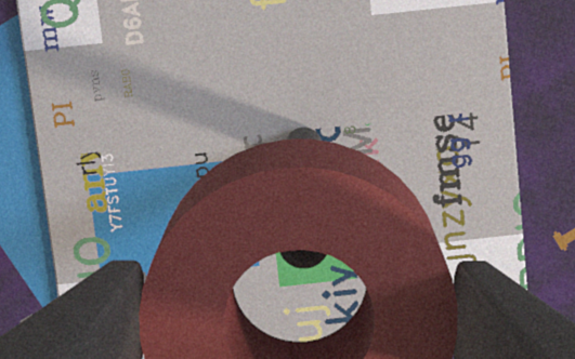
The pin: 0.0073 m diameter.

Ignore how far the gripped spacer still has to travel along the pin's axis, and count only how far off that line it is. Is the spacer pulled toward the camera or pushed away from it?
pushed
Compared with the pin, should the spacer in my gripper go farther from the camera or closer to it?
It should go closer to the camera.
